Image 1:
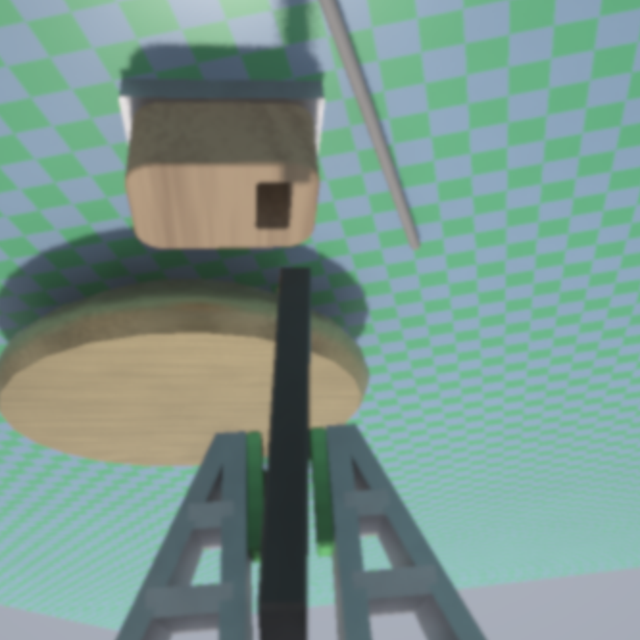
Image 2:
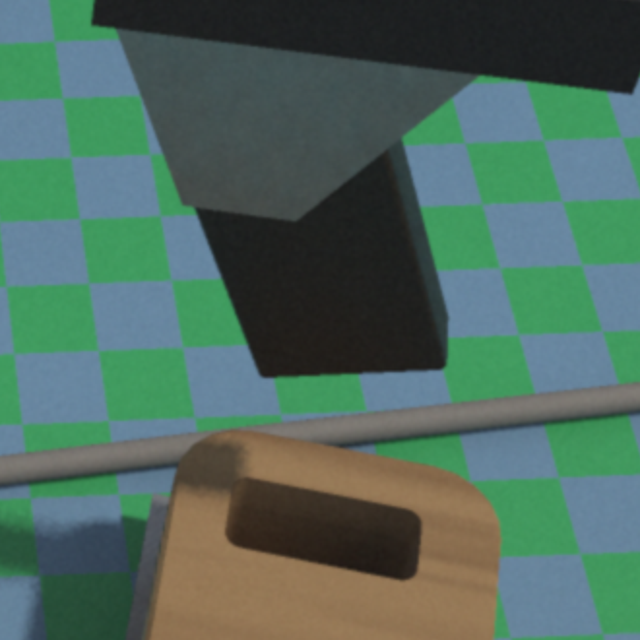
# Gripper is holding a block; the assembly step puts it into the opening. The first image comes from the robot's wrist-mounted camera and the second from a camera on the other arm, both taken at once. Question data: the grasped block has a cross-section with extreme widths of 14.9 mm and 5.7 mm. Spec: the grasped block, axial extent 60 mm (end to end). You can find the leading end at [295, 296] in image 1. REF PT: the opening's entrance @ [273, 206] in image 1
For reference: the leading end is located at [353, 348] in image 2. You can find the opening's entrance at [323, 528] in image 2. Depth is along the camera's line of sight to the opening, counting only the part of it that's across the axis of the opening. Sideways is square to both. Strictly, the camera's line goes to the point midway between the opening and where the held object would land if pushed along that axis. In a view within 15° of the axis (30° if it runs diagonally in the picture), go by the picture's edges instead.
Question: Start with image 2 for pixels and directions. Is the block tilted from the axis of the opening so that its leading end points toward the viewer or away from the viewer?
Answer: away
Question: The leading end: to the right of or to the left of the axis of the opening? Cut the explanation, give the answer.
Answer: left
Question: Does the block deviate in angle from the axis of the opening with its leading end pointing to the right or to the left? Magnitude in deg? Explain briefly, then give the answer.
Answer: Leading end at [353, 348]
10 mm back along its center line: [331, 278]
If it were straight, that would be at [377, 272]
The difference has a component of 42.0 px to the left
At about 13.32 px/mm, that's 42.0 / 13.32 = 3.2 mm
Its back end leans asin(3.2 / 10) = 19° that way, so its leading end points to the right
Final answer: 19° right
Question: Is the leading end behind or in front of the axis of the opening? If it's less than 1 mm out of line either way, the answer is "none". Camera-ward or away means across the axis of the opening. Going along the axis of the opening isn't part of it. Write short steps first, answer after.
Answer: Image 2: leading end at [353, 348], opening at [323, 528]
Image 1: leading end at [295, 296], opening at [273, 206]
Let g be the gap along the axis, d the offset away from image 2's camera, and s the offset to the right in image 2
s ≈ -2.1 mm
In image 2 it looks 14.5 mm out along the axis: 0.55 g + 0.84 d + 0.01 s = 14.5
In image 1 it looks 16.7 mm out along the axis: 0.8 g + 0.11 d + 0.58 s = 16.7
Solving: g = 22.0 mm, d = 2.9 mm
Final answer: behind
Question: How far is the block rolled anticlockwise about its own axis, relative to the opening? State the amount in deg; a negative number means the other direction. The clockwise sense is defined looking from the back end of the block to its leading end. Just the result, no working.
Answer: 3
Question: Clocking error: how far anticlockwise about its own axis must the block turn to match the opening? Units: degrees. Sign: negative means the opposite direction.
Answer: -3
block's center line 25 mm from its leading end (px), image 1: [291, 403]
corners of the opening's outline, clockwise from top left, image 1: [255, 181], [293, 181], [289, 229], [255, 230]
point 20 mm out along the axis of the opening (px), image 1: [277, 292]
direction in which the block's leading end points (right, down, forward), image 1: [-0.02, -0.56, 0.83]
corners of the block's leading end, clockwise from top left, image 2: [270, 329], [441, 320], [440, 367], [267, 375]
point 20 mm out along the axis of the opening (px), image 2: [365, 398]
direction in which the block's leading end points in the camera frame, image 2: [0.35, 0.56, 0.75]
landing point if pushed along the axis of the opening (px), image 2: [309, 492]
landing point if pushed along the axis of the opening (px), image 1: [290, 201]
